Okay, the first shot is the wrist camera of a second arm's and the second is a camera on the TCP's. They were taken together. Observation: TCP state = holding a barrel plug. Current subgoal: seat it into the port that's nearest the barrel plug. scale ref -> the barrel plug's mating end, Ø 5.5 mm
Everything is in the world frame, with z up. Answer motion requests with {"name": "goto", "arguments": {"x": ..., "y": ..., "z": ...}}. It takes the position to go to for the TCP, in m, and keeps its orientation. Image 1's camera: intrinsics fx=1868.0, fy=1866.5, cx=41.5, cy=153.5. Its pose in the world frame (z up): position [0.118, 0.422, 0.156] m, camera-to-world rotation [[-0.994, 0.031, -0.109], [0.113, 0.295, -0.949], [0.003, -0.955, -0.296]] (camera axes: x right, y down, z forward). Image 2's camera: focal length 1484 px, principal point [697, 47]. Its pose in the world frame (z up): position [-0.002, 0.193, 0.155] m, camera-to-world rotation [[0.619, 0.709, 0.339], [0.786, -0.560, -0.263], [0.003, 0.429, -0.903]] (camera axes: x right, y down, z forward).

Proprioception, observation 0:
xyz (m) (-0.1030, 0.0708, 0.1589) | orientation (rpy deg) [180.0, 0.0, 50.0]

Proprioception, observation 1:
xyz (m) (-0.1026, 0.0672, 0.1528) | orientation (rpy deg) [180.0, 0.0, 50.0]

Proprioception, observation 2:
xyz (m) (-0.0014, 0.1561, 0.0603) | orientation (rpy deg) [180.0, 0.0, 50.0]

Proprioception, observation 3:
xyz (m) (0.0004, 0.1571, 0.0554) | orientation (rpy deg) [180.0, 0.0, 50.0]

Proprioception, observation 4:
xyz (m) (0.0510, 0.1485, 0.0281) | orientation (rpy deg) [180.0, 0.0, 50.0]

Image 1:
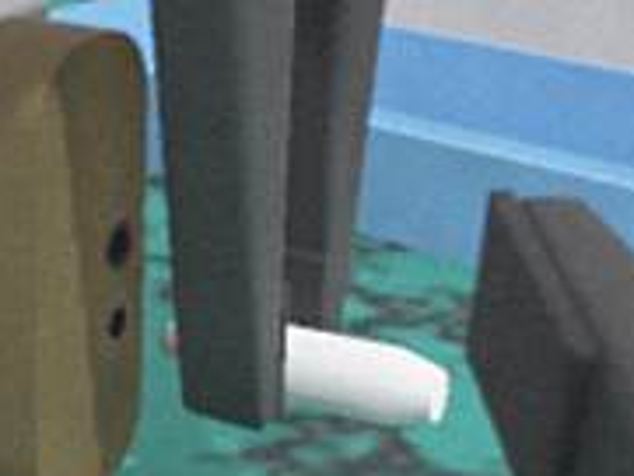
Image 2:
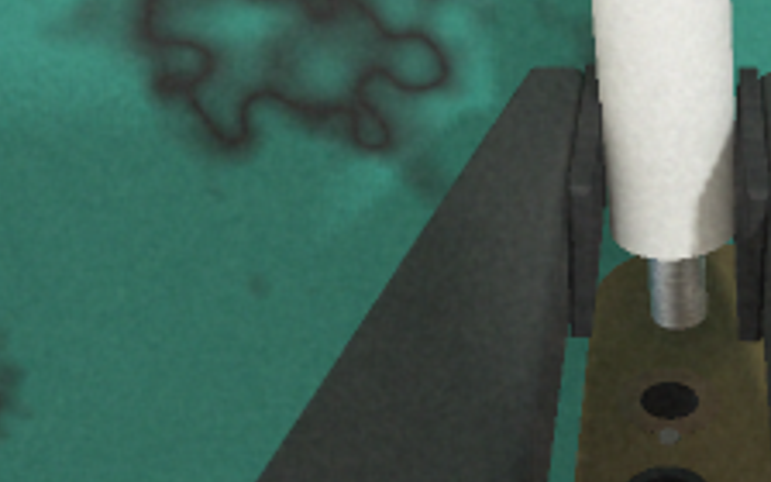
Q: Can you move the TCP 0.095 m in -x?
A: {"name": "goto", "arguments": {"x": -0.0440, "y": 0.1485, "z": 0.0281}}
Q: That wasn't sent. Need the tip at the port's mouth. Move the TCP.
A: {"name": "goto", "arguments": {"x": 0.0580, "y": 0.1416, "z": 0.0284}}
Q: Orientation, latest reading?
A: [180.0, 0.0, 50.0]
